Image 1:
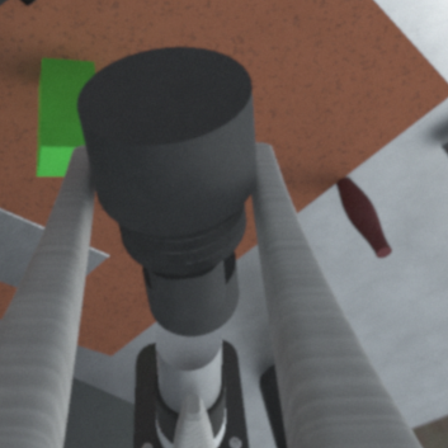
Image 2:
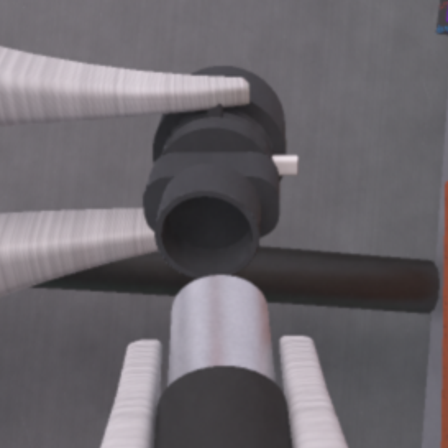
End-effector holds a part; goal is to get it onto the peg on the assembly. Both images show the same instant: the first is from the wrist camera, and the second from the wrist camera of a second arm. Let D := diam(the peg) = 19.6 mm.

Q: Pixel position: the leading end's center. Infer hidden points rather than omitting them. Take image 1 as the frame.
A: [193, 294]
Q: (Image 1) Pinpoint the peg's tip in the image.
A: [188, 336]
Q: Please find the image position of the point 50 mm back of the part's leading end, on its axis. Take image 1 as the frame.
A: [172, 147]
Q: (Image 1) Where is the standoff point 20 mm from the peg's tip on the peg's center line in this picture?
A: [187, 295]
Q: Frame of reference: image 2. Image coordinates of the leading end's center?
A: [206, 236]
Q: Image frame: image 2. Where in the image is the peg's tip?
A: [219, 312]
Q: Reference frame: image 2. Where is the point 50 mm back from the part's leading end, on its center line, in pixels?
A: [220, 146]
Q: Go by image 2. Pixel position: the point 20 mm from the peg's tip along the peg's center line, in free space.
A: [218, 252]
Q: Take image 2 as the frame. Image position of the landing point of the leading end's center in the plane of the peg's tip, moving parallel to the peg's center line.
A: [207, 307]
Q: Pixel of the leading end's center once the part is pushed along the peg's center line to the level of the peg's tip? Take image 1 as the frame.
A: [194, 344]
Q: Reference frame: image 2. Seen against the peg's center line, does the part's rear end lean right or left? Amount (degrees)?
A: right, 4.7 deg
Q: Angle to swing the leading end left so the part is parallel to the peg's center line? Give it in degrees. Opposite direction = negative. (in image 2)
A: -4.7
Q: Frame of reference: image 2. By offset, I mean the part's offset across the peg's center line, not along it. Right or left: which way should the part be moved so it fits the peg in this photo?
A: right
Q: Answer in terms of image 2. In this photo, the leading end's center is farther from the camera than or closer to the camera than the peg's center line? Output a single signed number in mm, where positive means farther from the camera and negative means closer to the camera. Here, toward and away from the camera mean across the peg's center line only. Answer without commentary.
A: -2
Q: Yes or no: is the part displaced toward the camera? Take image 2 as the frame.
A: Yes
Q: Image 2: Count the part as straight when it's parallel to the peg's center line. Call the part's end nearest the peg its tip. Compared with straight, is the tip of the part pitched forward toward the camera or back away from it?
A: The tip is pitched forward toward the camera.
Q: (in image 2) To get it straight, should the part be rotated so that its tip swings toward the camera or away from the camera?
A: Away from the camera
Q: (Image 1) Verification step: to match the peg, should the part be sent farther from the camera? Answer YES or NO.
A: YES
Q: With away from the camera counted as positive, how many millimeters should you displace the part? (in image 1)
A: 2 mm
